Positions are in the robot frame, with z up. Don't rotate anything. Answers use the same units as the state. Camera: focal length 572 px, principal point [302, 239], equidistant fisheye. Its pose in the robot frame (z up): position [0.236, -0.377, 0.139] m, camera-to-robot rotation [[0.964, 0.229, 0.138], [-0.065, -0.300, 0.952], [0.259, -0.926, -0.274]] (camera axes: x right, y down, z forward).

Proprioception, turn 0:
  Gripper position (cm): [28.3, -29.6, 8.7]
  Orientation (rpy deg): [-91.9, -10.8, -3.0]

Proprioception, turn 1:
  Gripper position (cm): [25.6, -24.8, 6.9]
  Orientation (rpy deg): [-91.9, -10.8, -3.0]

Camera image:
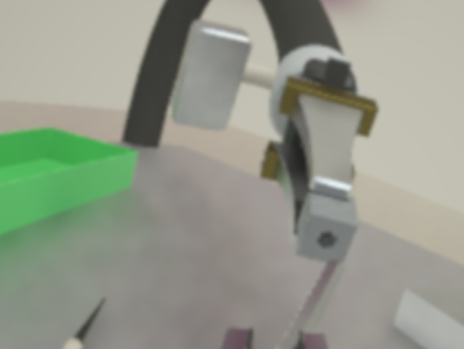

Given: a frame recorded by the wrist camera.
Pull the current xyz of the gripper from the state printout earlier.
[25.6, -24.8, 6.9]
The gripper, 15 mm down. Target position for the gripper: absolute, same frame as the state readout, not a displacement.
[25.6, -24.8, 5.4]
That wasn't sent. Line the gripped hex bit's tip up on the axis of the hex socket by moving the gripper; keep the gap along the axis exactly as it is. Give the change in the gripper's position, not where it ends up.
[0.0, 0.2, -0.7]
